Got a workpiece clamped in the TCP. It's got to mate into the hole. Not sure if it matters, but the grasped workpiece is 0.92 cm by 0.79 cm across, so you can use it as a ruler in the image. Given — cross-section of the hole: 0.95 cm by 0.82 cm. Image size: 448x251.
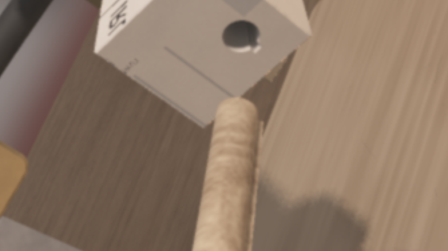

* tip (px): (237, 113)
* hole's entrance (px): (241, 36)
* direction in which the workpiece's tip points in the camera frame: [0.11, -0.49, 0.86]
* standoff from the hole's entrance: 21.5 mm
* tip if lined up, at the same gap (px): (249, 101)
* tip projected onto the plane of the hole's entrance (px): (229, 47)
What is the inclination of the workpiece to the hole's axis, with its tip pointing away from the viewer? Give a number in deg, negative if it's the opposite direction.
-2
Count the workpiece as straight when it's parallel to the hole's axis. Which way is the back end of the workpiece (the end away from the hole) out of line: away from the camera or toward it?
Away from the camera
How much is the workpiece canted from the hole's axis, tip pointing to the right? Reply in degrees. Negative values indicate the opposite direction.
+10
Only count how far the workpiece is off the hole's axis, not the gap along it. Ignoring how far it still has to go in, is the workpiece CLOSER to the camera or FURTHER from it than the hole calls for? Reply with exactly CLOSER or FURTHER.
FURTHER
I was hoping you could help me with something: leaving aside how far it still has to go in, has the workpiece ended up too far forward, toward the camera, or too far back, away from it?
back
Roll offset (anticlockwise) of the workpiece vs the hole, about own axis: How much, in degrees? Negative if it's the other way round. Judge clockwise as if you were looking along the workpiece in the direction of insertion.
+14
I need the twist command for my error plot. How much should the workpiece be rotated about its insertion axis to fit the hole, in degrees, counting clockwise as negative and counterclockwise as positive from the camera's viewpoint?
-14°
